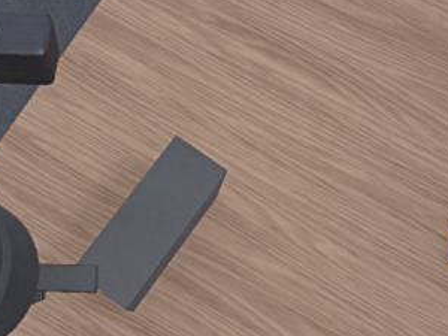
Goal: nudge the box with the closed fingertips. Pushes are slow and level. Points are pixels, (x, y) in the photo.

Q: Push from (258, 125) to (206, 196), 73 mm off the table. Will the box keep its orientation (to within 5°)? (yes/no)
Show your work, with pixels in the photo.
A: In the photo, it goes mostly down.
The center of mass is at (153, 229). Projected to the push's height, it's at (152, 221).
The push's line passes right of the center of mass.
Pushing down, right of the center of mass, turns it clockwise.
Answer: no
